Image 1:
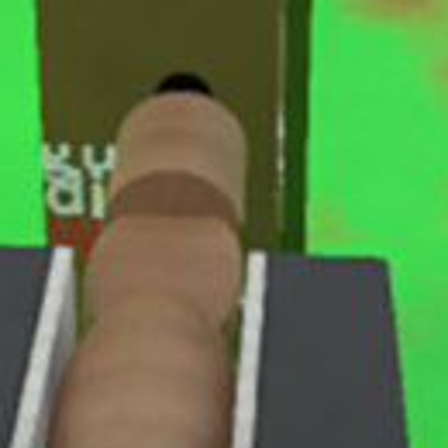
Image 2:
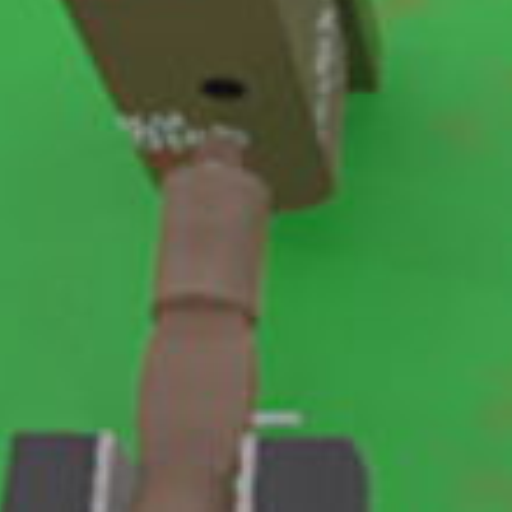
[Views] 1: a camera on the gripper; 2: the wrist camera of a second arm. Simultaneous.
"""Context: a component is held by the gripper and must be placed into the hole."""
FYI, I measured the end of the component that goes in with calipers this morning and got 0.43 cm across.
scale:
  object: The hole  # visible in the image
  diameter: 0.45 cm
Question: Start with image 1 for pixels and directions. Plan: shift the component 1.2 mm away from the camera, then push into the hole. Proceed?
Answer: No. Swing the component's back end 3 degrees away from the camera, pivoting on its leading end. Then make that move, and guide it straight in.
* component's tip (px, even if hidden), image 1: [185, 123]
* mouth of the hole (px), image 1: [183, 97]
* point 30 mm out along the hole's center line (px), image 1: [154, 303]
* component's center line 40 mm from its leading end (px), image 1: [148, 412]
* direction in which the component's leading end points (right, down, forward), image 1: [-0.08, -0.47, 0.88]
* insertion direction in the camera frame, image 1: [-0.07, -0.51, 0.86]
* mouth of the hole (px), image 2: [223, 89]
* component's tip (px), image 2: [220, 146]
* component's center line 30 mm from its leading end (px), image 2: [190, 455]
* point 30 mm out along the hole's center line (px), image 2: [194, 392]
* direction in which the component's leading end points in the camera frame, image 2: [0.01, -0.90, 0.43]
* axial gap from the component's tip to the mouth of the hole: 6.6 mm
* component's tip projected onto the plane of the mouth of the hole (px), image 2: [226, 82]
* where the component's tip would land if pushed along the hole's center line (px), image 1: [190, 84]
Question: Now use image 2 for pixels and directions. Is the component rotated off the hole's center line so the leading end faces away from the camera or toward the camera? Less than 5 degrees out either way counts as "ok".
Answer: ok
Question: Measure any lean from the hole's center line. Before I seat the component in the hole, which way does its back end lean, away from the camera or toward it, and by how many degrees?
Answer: Toward the camera, by 3 degrees.
